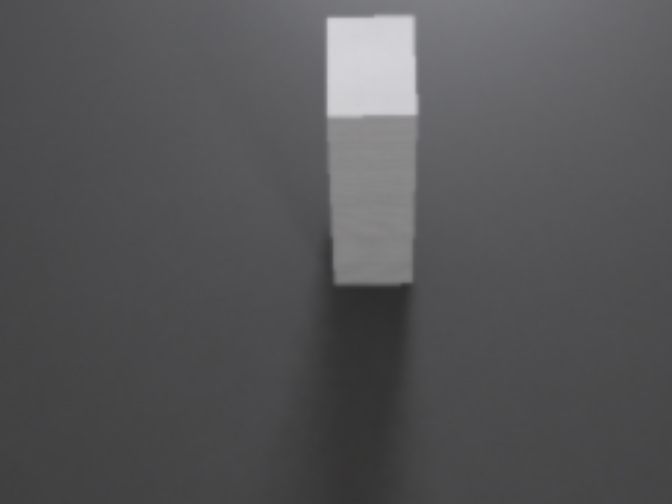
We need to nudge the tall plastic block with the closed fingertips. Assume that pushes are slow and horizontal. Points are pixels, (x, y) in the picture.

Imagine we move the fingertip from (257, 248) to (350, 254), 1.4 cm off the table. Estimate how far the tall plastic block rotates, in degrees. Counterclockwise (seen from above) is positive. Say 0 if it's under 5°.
18
